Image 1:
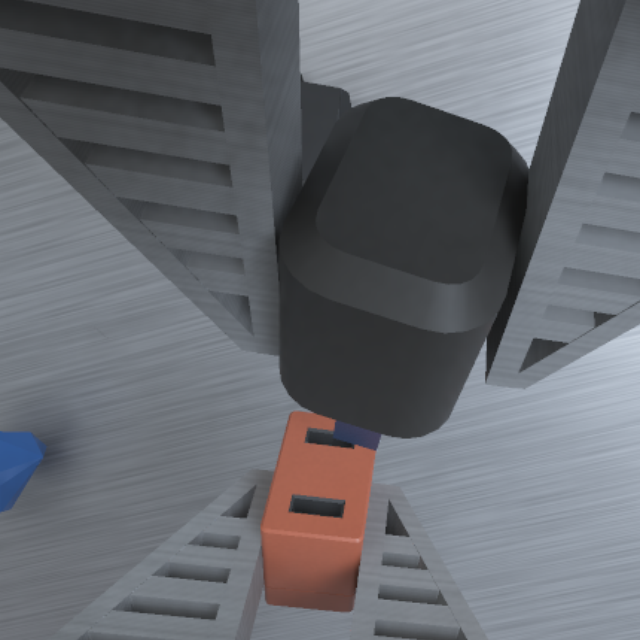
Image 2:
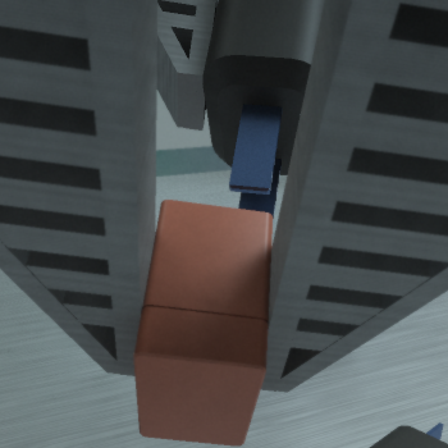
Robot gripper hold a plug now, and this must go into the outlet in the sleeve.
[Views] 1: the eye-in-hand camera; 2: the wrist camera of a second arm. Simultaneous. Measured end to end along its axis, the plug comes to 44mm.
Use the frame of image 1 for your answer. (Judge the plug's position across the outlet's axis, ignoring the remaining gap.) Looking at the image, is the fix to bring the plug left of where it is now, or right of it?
The fix is to bring it left.
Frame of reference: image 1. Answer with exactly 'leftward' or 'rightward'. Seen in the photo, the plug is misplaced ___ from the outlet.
rightward
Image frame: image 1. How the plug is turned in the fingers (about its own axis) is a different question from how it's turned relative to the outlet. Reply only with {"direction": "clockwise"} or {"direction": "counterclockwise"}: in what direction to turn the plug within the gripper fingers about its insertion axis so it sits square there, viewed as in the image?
{"direction": "counterclockwise"}
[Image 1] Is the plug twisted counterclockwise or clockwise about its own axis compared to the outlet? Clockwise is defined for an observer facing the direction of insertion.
clockwise
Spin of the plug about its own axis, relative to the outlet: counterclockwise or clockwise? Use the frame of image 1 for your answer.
clockwise
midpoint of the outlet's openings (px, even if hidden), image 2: (211, 261)
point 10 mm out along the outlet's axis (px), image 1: (326, 430)
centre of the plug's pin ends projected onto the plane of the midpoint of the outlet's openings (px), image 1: (362, 457)
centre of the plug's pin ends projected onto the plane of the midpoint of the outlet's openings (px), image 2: (246, 279)
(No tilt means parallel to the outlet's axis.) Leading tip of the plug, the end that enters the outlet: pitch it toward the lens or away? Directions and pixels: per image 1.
Toward the lens
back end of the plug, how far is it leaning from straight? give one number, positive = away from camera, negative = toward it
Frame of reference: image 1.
-13°
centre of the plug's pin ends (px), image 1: (369, 402)
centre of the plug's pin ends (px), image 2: (250, 215)
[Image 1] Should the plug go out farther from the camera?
No
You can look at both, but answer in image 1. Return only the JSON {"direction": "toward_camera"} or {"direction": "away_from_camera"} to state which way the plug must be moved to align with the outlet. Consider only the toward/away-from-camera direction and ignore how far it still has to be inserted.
{"direction": "toward_camera"}
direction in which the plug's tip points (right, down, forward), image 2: [-0.14, 0.94, -0.32]
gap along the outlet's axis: 13.5 mm
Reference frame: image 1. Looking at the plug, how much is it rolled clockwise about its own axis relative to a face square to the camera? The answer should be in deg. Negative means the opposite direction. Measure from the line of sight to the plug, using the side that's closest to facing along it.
5
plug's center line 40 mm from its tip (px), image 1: (415, 210)
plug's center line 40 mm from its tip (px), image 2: (280, 30)
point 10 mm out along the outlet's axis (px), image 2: (217, 211)
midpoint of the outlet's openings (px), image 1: (324, 470)
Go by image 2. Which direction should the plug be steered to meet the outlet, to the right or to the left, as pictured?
It should be steered to the left.
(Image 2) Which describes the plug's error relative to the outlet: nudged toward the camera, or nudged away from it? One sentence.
It's nudged away from the camera.
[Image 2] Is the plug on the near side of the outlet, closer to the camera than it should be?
No
